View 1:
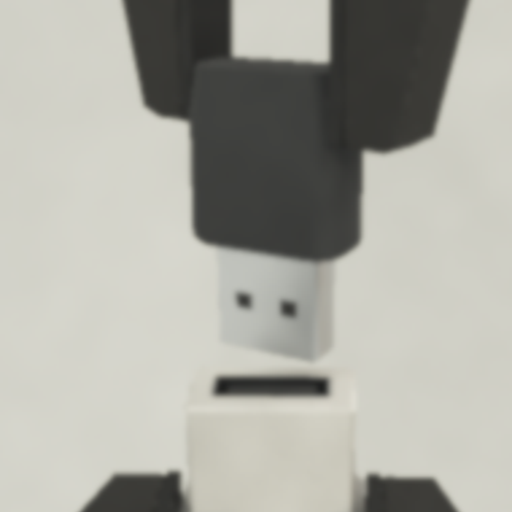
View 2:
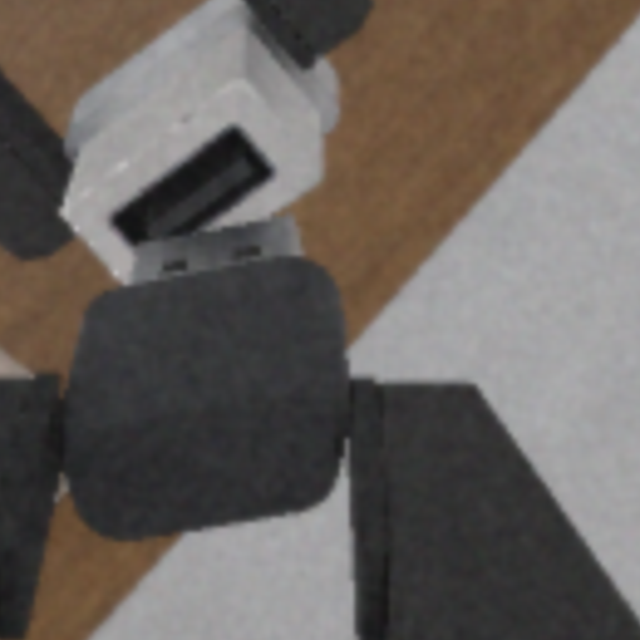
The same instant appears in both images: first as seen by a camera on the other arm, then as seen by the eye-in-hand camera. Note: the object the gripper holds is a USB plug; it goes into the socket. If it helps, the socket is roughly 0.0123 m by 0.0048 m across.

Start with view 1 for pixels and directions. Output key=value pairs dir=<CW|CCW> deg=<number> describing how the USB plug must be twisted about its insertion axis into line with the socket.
dir=CCW deg=25.5
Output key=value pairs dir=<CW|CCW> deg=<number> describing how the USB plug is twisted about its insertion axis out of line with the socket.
dir=CW deg=25.5
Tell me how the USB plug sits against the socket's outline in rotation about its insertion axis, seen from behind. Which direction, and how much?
Clockwise, 25.5 degrees
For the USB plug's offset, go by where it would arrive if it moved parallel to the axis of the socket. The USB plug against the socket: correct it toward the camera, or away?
toward the camera
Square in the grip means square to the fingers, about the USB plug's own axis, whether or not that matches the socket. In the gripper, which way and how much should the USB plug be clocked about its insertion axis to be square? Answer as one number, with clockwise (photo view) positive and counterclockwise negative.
12.7°
